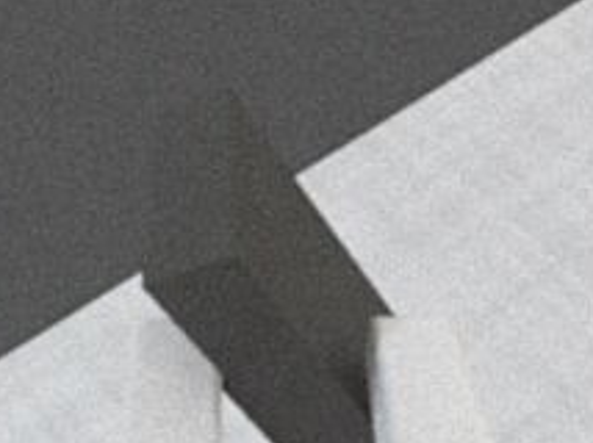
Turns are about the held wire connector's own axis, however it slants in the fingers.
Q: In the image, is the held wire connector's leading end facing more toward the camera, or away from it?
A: away
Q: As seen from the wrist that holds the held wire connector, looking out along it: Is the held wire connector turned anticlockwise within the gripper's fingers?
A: yes
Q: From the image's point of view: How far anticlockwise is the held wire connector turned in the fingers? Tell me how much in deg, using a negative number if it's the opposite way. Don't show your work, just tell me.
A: +29
